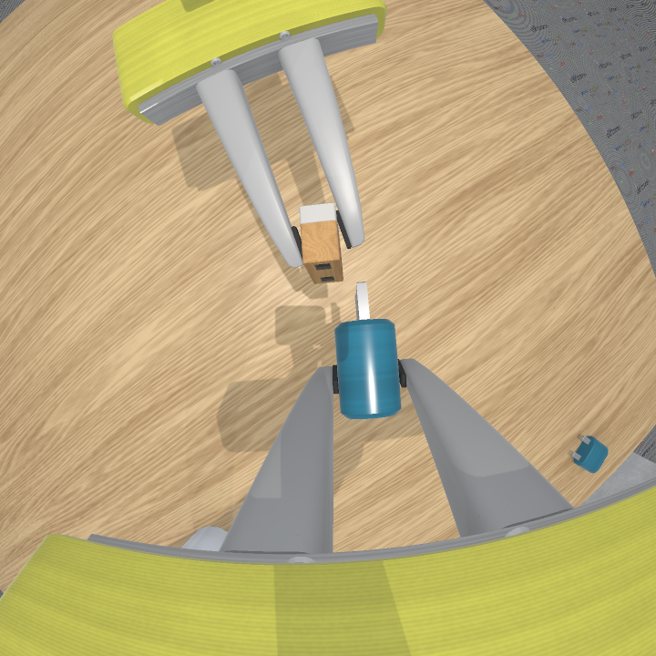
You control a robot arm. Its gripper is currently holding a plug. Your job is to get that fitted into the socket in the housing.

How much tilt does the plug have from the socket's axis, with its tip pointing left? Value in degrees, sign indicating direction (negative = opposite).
0

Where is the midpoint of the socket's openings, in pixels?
[325, 273]

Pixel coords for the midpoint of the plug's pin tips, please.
[360, 289]

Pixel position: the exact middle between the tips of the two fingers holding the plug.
[366, 367]

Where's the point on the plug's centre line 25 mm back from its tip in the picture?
[365, 348]

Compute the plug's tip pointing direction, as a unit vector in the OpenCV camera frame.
[-0.07, -0.99, 0.10]

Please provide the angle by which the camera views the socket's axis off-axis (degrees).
76

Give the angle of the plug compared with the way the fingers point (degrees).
68

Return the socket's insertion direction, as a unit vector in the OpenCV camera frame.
[-0.08, -0.99, 0.10]

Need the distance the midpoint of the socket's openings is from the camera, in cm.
15.7 cm

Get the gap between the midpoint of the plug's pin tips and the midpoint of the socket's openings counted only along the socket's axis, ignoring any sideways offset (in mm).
8.3

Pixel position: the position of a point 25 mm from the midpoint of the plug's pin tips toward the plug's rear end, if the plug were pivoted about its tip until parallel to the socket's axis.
[365, 348]

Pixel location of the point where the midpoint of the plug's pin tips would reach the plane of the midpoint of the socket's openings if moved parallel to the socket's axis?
[358, 270]
